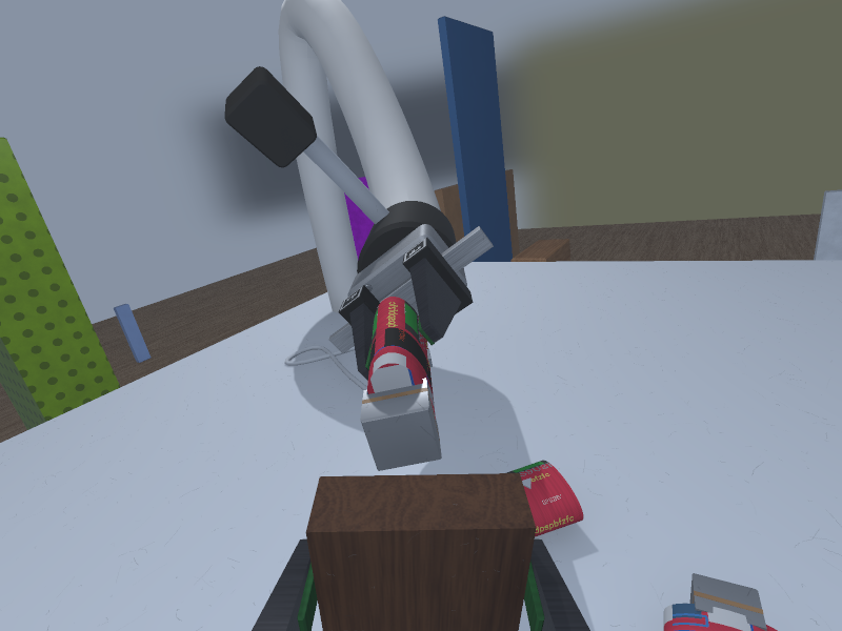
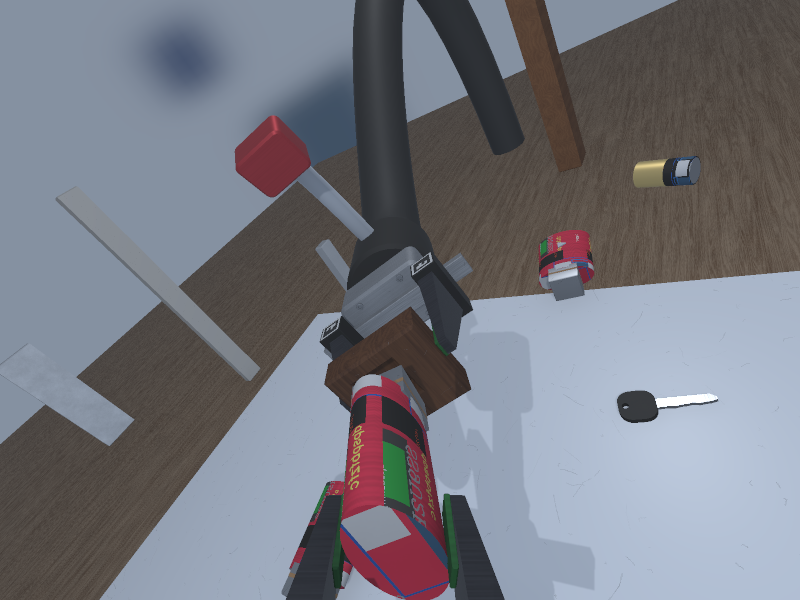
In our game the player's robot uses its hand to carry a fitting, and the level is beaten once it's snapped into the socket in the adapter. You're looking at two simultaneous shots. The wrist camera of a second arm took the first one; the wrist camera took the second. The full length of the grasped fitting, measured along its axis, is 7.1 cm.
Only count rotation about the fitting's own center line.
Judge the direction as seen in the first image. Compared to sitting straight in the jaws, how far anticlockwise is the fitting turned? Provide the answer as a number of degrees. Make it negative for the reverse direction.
-27
